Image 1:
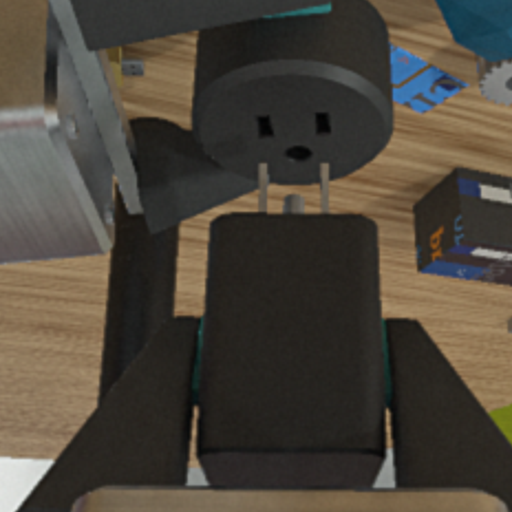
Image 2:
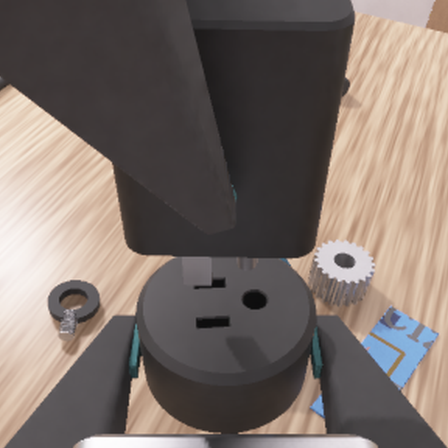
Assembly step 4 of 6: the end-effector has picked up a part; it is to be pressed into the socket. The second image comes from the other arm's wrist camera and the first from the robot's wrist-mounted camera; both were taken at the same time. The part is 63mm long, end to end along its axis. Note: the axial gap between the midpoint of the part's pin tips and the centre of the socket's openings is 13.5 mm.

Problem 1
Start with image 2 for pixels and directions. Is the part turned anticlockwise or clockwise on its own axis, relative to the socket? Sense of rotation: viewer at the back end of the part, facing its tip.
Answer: Clockwise
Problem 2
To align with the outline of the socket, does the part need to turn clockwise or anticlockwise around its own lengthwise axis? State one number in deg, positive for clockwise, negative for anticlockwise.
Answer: -6
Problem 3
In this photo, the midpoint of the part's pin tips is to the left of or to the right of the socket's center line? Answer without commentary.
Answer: Left
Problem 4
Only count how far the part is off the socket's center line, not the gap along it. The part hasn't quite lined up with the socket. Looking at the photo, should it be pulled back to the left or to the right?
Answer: It should be pulled back to the right.
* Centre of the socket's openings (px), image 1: (295, 139)
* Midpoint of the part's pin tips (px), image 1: (294, 183)
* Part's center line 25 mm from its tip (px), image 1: (293, 288)
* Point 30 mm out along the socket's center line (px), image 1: (294, 257)
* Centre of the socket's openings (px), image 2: (231, 300)
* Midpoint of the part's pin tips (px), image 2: (221, 264)
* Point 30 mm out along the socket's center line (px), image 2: (234, 209)
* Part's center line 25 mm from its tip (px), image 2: (221, 177)
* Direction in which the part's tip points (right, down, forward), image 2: [-0.01, 0.67, 0.74]
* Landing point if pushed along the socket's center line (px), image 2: (221, 301)
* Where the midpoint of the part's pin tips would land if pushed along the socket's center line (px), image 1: (294, 132)
